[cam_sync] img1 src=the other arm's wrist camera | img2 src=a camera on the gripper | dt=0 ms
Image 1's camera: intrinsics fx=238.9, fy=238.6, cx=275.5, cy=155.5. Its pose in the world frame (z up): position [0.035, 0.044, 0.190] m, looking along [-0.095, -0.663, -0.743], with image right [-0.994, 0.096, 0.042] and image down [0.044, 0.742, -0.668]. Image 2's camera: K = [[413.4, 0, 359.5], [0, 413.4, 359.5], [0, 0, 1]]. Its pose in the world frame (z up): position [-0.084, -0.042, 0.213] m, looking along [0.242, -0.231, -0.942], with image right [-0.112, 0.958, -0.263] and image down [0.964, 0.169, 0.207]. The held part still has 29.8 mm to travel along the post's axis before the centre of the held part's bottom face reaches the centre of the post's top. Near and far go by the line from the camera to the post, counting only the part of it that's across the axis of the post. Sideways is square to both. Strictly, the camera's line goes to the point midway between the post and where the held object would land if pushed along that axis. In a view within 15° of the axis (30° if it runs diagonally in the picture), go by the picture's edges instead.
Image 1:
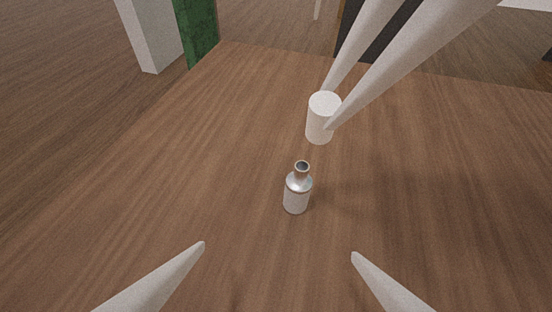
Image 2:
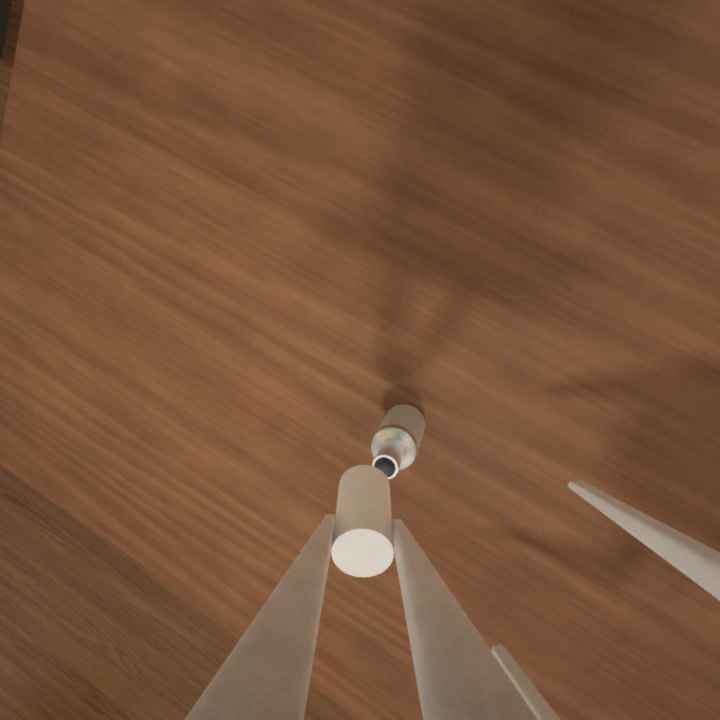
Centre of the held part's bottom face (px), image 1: (318, 133)

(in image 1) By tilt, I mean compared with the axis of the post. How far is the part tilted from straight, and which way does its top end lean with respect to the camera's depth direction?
16 degrees, top end toward the camera

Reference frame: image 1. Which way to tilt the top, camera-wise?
Away from the camera.
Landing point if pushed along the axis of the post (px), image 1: (311, 163)
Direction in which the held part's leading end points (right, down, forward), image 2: [0.03, -0.35, 0.94]
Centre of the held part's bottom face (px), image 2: (364, 485)

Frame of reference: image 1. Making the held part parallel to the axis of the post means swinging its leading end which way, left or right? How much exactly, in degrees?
Left, 1°

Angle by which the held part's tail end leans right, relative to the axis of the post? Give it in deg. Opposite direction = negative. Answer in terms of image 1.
-1
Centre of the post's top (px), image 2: (384, 467)
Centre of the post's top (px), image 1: (302, 165)
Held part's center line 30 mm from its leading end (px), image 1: (325, 103)
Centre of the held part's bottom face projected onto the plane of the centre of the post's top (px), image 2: (382, 450)
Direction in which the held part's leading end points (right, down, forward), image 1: [0.04, 0.45, 0.89]
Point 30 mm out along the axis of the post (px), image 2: (367, 506)

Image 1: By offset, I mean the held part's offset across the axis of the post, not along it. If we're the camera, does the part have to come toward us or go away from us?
toward us

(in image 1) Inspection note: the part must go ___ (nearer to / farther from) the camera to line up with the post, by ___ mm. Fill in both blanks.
Nearer to, 4.3 mm
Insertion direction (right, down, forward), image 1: [-0.04, 0.67, 0.74]
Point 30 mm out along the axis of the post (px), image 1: (308, 135)

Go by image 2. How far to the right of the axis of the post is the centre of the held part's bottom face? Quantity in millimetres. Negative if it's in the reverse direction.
-3.9

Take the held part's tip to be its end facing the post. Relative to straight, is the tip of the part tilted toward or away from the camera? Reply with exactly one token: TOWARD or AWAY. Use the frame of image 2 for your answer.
TOWARD

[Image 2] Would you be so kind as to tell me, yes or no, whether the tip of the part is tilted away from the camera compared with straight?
No
